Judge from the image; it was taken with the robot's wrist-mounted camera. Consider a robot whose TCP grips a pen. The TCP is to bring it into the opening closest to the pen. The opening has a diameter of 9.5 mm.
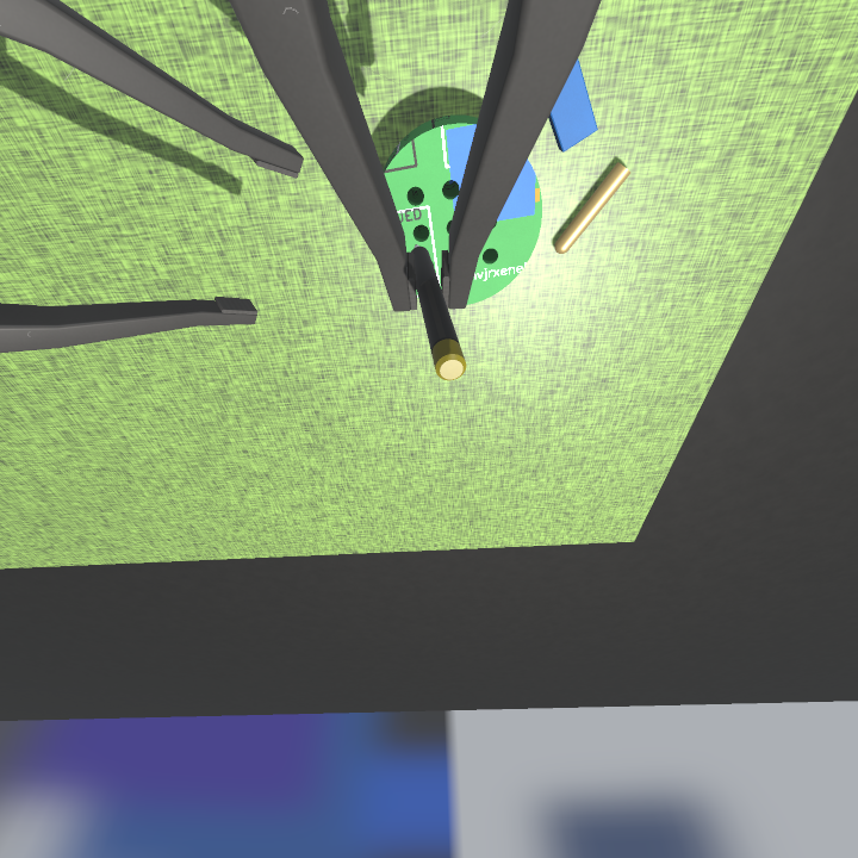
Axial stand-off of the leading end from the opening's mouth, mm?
Hard to tell when looking along the axis: about 74 to 101 mm. A side view would help.
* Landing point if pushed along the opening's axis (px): (417, 194)
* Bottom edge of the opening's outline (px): (415, 205)
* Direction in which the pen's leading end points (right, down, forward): [-0.10, -0.67, 0.74]
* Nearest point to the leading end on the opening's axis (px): (414, 247)
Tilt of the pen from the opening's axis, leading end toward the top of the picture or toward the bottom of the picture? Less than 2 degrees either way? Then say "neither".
neither
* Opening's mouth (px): (415, 196)
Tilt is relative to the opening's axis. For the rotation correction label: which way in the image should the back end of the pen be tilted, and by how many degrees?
Left, 5.8°
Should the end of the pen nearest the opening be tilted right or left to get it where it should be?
right
